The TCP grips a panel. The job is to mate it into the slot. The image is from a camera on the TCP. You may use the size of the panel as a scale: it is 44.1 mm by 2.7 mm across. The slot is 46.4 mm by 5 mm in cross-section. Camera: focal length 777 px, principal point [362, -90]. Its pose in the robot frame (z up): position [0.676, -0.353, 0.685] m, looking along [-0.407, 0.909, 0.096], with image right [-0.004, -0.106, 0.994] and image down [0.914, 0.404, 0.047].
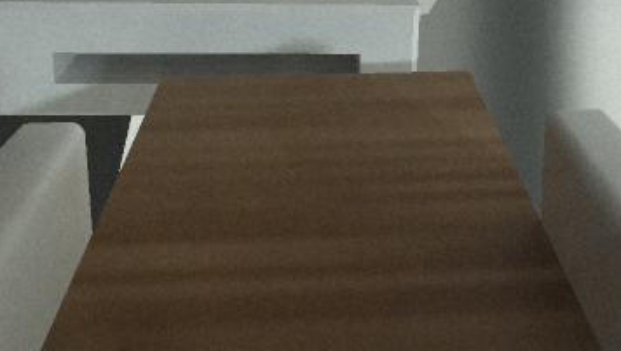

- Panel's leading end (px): [317, 82]
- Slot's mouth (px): [208, 68]
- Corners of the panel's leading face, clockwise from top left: [161, 77], [468, 70], [468, 87], [162, 95]
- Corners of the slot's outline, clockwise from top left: [52, 52], [360, 53], [359, 84], [54, 84]
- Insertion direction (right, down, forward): [-0.06, -0.20, 0.98]
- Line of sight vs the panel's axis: 24.9°

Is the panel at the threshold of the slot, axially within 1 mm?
No
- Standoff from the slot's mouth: 7.9 mm
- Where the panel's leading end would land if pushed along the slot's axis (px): [316, 60]
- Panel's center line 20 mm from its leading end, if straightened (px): [317, 152]
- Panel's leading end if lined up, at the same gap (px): [201, 91]

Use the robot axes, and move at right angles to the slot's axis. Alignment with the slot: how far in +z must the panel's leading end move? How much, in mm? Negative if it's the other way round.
-16.4

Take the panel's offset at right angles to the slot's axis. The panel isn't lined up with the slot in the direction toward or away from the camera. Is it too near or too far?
Too near

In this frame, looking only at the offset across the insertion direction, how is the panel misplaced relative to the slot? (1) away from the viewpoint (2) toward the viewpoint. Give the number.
2

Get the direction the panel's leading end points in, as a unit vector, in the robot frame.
[-0.59, 0.80, 0.02]

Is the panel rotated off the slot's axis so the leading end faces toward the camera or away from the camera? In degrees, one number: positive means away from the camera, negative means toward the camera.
-0.7

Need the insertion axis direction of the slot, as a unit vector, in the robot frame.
[-0.58, 0.81, 0.02]

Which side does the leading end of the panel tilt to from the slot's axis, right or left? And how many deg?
Left, 0.3°

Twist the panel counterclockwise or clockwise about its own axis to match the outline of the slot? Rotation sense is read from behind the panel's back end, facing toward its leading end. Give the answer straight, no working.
Clockwise

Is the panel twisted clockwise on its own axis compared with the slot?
No

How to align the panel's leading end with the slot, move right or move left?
Left
